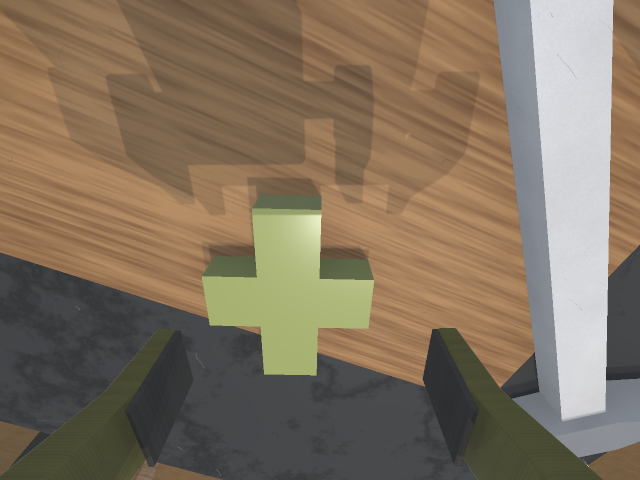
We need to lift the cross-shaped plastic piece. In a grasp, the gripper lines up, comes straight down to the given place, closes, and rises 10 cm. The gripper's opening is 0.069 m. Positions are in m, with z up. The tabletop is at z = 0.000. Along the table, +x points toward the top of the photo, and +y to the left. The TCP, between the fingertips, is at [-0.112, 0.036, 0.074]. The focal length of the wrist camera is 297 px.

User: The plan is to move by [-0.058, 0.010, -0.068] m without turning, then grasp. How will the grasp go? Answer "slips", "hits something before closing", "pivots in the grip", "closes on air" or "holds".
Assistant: holds
